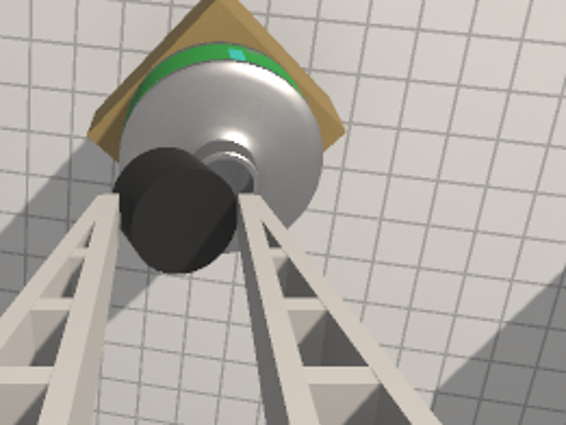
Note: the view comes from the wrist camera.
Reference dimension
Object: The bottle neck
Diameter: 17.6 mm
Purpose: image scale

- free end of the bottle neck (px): (224, 186)
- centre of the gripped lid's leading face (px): (161, 197)
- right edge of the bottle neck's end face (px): (260, 184)
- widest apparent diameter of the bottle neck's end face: 72 px
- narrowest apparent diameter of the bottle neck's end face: 66 px
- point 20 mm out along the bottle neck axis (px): (229, 221)
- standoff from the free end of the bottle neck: 13.0 mm
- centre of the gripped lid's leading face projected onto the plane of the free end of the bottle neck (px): (163, 175)
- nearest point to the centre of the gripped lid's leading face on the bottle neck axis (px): (227, 208)
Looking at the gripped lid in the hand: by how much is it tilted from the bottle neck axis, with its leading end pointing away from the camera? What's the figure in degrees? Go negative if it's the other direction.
1
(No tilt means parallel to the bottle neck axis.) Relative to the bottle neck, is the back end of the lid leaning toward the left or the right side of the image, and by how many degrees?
Toward the right side, 20 degrees
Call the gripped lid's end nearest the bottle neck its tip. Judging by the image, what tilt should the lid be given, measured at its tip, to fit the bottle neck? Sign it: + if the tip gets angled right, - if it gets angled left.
20°
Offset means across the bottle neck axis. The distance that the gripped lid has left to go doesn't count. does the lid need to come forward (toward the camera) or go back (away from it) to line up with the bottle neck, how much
back, 3.7 mm
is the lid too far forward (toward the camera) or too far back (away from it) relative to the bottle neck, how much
too far forward, 3.7 mm
